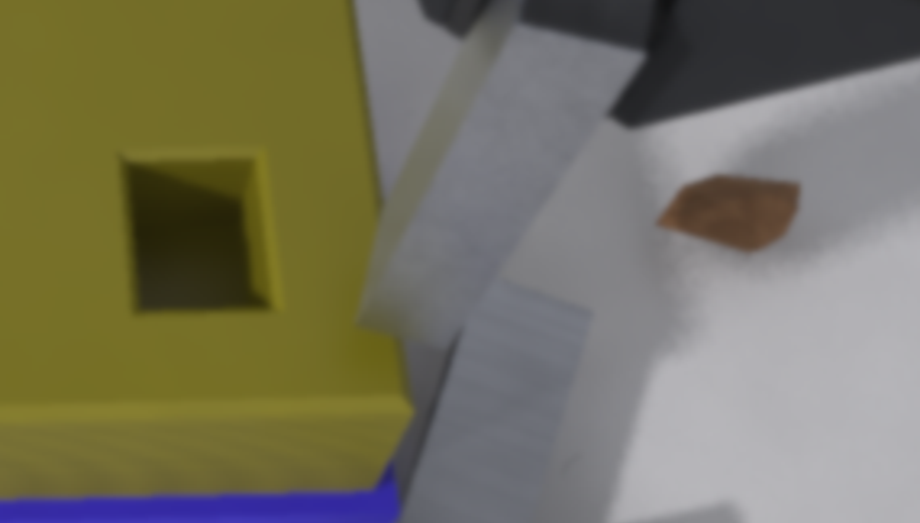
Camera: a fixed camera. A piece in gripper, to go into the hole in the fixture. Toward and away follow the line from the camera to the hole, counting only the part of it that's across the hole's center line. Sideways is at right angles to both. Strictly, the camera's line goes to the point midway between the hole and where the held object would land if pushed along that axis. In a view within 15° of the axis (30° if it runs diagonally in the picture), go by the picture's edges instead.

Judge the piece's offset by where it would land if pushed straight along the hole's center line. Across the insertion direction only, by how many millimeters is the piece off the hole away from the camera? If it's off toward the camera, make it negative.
-0.7 mm
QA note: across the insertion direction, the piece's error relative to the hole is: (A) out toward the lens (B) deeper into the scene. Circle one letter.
A
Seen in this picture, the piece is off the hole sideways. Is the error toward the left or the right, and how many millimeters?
Toward the right, 26.4 mm
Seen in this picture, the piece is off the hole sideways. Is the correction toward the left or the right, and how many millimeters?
Toward the left, 26.4 mm
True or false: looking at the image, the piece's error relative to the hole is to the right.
True
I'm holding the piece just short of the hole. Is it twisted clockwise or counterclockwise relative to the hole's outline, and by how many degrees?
Clockwise, 18 degrees.
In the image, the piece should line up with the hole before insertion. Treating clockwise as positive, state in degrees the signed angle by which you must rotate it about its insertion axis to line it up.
-18°
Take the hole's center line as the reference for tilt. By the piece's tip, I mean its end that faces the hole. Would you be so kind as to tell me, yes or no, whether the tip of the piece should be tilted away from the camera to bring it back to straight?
No
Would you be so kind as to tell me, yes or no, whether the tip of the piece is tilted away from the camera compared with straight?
Yes
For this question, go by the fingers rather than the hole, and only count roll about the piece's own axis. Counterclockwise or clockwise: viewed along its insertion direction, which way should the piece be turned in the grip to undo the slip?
It should be turned clockwise in the grip.
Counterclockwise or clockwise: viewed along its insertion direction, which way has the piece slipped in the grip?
It has slipped counterclockwise in the grip.
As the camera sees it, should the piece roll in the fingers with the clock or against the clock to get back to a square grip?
with the clock
